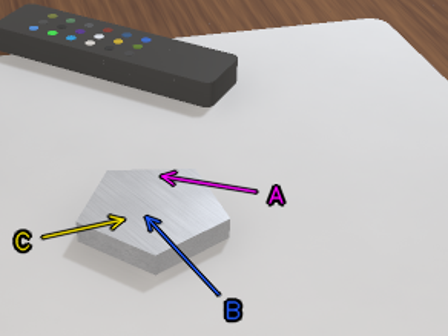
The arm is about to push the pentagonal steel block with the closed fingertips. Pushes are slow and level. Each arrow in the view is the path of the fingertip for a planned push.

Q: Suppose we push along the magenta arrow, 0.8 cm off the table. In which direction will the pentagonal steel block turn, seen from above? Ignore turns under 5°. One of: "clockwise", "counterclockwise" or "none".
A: counterclockwise
